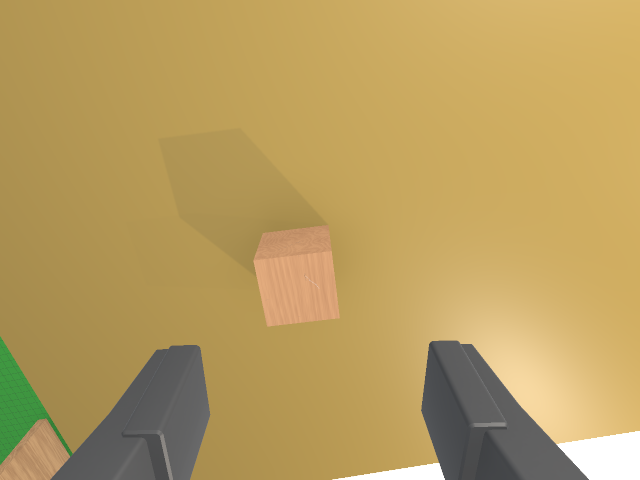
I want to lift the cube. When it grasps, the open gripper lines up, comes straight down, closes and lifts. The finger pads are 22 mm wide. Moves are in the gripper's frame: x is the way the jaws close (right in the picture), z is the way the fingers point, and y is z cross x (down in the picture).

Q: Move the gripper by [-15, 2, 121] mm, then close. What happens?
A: It's held firmly, and lifts cleanly.
